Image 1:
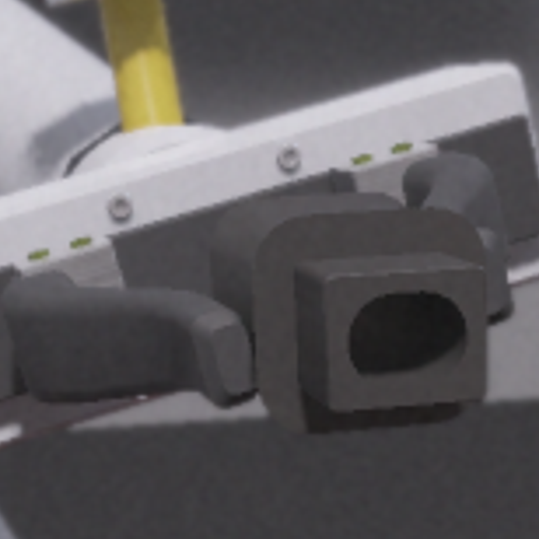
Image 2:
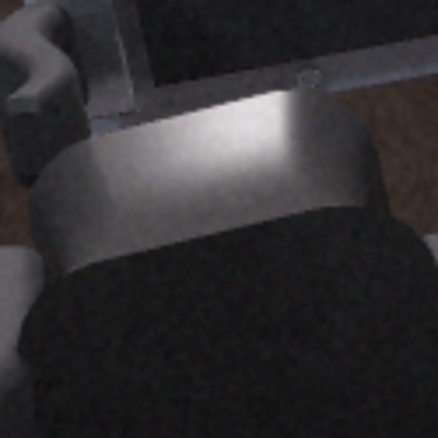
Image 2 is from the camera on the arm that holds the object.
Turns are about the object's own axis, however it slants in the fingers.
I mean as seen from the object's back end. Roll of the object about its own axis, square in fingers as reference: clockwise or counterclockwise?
Counterclockwise
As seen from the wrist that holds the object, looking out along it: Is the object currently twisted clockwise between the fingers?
No
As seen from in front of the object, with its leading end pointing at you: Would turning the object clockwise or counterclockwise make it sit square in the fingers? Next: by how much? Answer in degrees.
Counterclockwise, 13°
